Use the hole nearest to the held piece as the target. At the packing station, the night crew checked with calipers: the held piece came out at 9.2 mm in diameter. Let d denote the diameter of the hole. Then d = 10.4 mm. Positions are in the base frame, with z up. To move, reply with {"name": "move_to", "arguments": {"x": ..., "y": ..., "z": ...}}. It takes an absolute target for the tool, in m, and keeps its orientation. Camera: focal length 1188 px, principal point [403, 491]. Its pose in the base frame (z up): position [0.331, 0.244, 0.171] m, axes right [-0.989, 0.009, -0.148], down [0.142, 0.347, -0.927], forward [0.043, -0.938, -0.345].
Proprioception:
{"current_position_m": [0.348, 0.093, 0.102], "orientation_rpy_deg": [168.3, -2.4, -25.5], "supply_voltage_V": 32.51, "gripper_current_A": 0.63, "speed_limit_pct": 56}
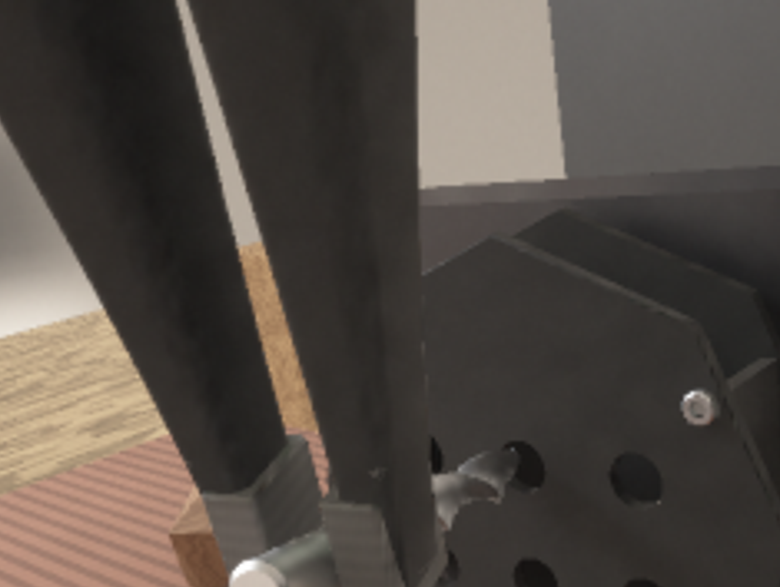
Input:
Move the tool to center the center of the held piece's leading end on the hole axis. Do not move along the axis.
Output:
{"name": "move_to", "arguments": {"x": 0.346, "y": 0.095, "z": 0.103}}
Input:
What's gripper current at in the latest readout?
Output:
0.63 A
